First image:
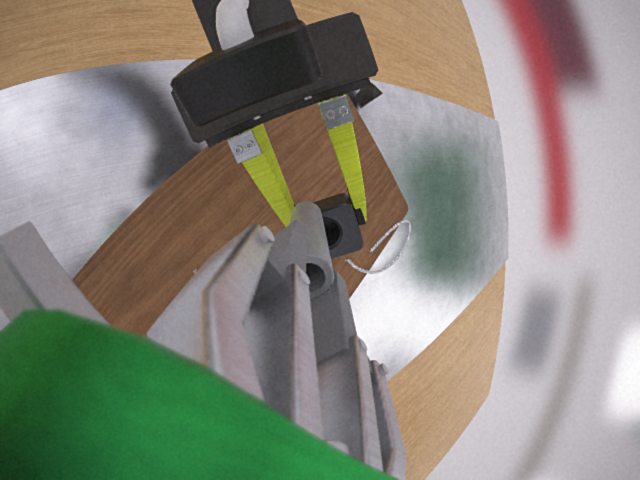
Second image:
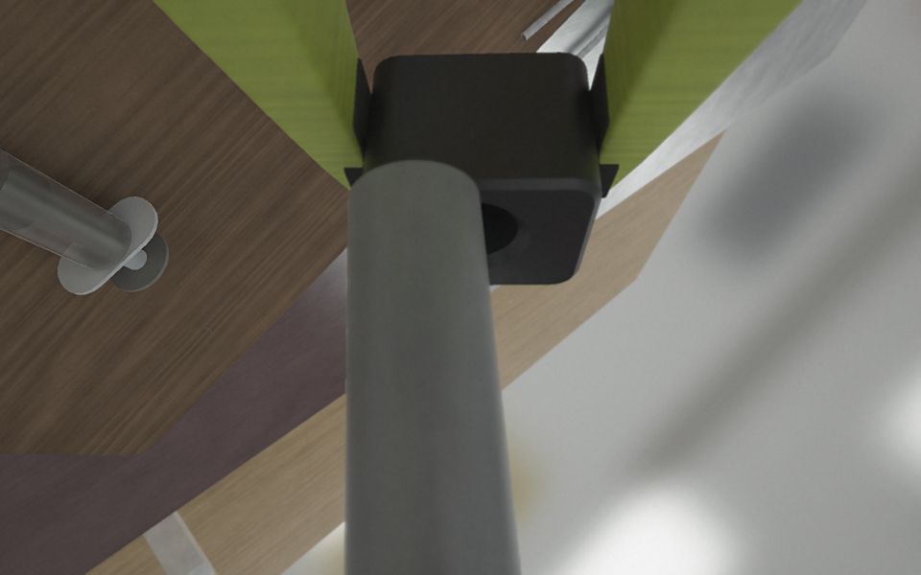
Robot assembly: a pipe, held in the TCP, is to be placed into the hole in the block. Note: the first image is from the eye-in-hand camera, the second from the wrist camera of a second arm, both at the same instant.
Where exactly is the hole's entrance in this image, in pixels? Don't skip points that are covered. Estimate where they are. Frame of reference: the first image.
(324, 234)
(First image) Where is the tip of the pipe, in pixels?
(306, 216)
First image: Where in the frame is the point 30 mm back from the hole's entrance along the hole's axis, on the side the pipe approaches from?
(323, 253)
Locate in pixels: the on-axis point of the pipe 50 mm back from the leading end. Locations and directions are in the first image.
(307, 245)
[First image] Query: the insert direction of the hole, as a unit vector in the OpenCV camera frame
[0.03, -0.40, 0.92]
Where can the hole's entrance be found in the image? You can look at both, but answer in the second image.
(461, 239)
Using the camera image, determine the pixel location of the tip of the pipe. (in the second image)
(414, 202)
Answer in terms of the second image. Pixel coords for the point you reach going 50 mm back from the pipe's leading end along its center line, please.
(432, 549)
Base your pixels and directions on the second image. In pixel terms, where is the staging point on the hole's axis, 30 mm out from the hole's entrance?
(459, 396)
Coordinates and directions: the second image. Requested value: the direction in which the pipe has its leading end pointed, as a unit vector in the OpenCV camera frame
[-0.08, -0.89, 0.44]
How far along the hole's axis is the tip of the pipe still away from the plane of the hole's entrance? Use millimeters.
3.8 mm
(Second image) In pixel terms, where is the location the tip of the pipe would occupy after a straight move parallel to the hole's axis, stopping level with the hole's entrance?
(415, 182)
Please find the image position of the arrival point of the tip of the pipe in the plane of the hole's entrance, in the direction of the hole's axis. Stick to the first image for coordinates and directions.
(306, 214)
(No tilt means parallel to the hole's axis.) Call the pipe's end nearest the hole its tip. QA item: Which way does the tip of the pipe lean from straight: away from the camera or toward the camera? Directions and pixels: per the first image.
The tip leans 2° away from the camera.
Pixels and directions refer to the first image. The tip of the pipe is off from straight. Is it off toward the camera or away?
away
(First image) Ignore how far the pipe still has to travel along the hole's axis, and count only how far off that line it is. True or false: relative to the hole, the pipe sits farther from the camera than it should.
False
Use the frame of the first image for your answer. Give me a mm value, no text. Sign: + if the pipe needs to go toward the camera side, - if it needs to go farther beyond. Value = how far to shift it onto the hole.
-13.0
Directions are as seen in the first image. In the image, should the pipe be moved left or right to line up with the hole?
Right
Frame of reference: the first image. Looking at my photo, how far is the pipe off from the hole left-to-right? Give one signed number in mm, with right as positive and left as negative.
-13.9 mm
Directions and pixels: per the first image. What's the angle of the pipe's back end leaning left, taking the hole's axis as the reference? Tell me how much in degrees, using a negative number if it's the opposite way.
-5
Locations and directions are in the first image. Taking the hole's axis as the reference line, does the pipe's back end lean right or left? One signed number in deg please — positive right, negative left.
5
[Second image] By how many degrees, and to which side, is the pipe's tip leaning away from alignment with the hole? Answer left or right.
5 degrees, left
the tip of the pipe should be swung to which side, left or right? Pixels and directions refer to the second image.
right
